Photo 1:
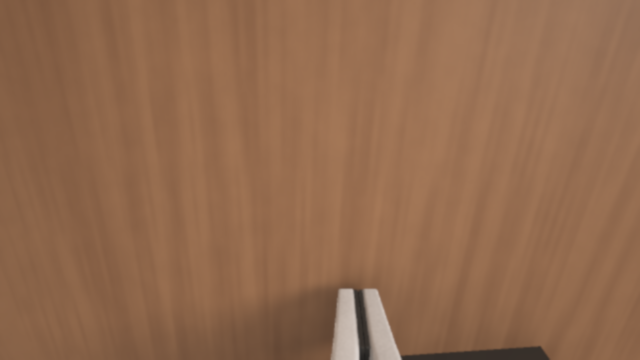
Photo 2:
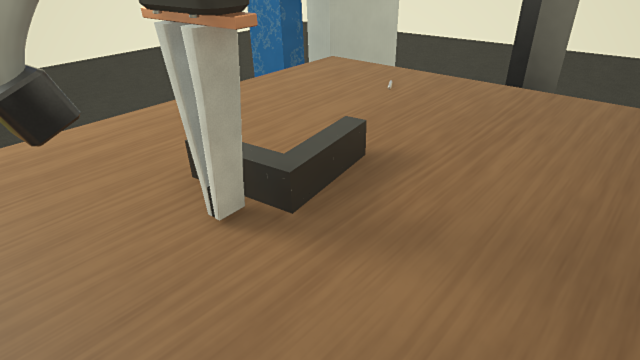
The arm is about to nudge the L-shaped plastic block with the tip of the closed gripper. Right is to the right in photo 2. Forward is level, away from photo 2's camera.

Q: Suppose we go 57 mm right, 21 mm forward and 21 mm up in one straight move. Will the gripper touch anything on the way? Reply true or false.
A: true
